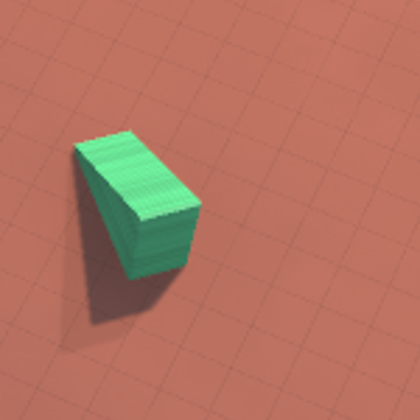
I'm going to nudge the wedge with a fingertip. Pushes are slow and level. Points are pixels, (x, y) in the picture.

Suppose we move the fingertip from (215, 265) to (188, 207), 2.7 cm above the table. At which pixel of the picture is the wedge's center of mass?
(141, 204)

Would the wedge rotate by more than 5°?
Yes
